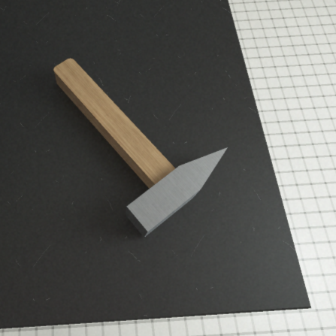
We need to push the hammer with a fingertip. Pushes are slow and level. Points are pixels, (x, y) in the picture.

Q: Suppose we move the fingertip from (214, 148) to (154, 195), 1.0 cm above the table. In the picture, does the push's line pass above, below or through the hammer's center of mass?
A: Through it

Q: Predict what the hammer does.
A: It slides along with almost no turn.
